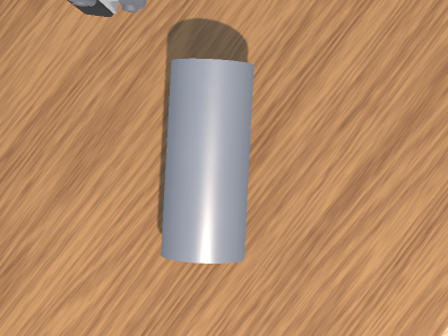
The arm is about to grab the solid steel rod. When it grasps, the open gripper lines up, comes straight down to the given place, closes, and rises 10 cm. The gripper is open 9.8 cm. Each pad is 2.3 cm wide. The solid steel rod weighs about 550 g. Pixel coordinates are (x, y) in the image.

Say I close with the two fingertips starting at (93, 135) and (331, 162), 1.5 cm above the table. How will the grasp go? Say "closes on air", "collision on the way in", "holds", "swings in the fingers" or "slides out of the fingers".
holds
